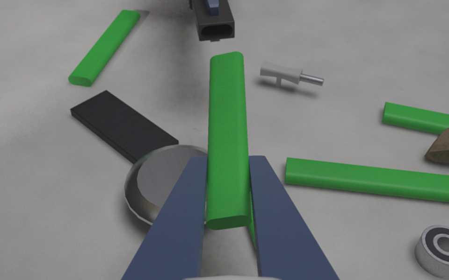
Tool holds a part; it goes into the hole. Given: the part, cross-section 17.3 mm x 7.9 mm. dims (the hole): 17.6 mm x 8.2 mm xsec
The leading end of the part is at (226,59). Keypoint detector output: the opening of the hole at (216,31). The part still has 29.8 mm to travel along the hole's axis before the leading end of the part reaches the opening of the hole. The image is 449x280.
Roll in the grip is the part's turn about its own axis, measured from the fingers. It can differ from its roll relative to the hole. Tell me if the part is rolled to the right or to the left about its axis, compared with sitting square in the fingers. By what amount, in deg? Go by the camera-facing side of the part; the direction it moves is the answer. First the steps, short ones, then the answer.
Across its leading end, its midline runs from (210,62) to (243,56)
Square in the fingers, that would run from (209,59) to (243,59)
So it's rolled about 14° to the left
Answer: left, 14°

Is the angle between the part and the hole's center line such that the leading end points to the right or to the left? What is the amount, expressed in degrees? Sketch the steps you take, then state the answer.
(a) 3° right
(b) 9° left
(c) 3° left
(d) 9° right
Leading end at (226,59)
50 mm back along its center line: (227,132)
If it were straight, that would be at (244,124)
The difference has a component of 18.6 px to the left
At about 2.32 px/mm, that's 18.6 / 2.32 = 8.0 mm
Its rear end leans asin(8.0 / 50) = 9° that way, so its leading end points to the right
Answer: d

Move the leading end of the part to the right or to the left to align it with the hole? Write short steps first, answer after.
Leading end at (226,59), hole at (216,31)
Gap along the axis ≈ 29.8 mm
Pushed straight in, it lands at (218,29)
Its miss has a component of 2.1 px to the right
Scale that way ≈ 1.82 px/mm
Offset = 2.1 / 1.82 = 1.2 mm
Answer: left

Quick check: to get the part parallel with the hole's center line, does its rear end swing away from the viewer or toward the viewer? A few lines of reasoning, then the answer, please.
Leading end at (226,59)
50 mm back along its center line: (227,132)
If it were straight, that would be at (244,124)
The difference has a component of 3.5 px away from the viewer
At about 1.69 px/mm, that's 3.5 / 1.69 = 2.1 mm
Its rear end leans asin(2.1 / 50) = 2° that way, so its leading end points toward the viewer
Answer: toward

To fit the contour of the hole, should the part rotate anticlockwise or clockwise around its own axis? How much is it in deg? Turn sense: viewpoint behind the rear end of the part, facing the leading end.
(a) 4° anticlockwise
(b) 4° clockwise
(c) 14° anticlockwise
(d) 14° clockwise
d

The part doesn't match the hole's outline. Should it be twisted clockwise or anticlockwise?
clockwise

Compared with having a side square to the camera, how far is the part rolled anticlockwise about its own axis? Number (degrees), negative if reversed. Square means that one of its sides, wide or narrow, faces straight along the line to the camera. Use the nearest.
+14

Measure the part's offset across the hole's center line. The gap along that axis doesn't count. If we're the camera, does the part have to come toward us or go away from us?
away from us
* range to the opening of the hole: 26.9 cm
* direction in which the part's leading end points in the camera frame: [-0.01, -0.74, 0.67]
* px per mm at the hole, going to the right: 1.8
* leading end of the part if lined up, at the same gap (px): (225,62)
